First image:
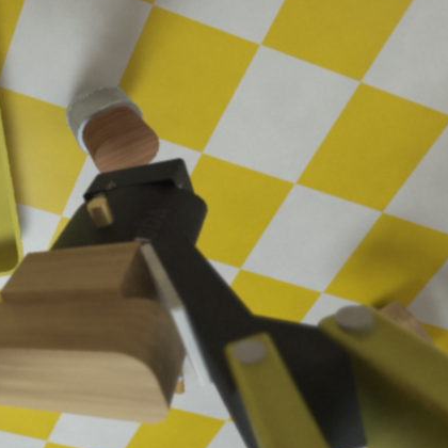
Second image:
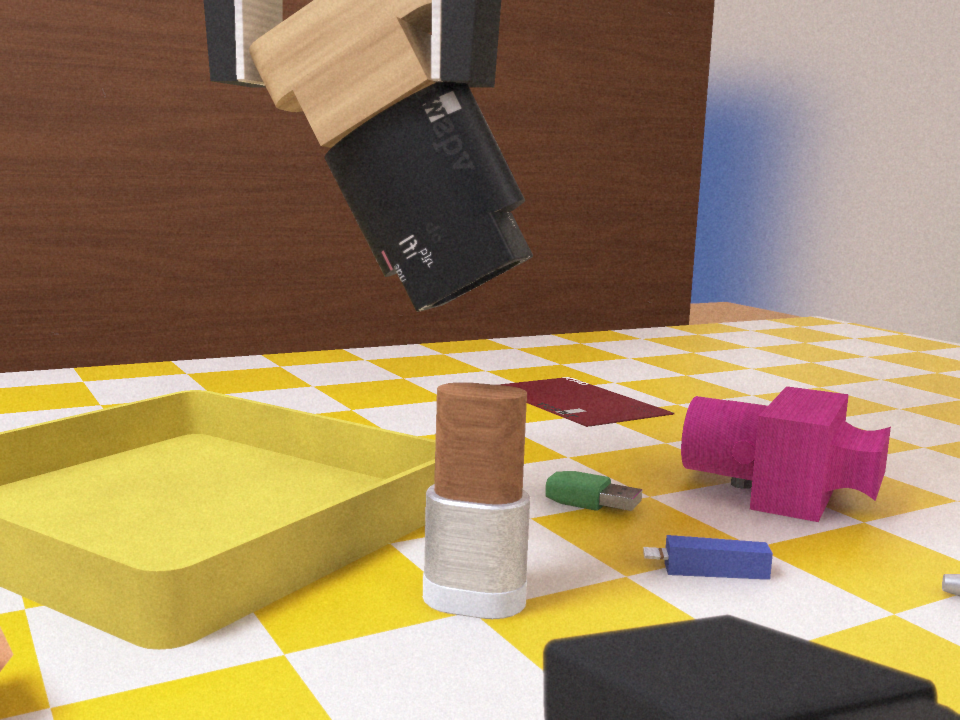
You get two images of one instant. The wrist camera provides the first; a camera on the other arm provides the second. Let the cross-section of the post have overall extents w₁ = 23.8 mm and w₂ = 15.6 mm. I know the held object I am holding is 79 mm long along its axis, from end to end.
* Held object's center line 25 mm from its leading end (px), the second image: (431, 195)
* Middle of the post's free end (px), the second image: (482, 390)

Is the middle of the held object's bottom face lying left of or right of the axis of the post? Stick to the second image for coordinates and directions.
Left
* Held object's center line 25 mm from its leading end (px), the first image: (123, 238)

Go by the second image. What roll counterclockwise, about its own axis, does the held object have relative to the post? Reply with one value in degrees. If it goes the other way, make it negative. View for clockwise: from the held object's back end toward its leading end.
-2
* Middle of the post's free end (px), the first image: (126, 152)

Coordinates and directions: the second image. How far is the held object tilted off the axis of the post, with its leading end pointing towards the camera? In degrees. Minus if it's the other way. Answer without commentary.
12

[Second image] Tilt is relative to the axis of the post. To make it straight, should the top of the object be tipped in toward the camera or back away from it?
It should be tipped 12 degrees in toward the camera.
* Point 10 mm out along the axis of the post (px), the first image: (133, 162)
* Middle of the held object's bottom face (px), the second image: (476, 283)
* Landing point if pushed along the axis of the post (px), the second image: (472, 392)

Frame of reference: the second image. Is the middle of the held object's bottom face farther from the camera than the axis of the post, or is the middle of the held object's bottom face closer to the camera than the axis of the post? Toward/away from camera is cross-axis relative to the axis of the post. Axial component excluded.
Closer

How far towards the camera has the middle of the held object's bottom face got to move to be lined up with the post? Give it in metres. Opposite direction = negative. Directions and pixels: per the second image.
-0.0028
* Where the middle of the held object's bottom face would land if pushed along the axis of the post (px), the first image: (125, 162)
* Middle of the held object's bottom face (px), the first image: (147, 193)
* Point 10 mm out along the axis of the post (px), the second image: (483, 352)
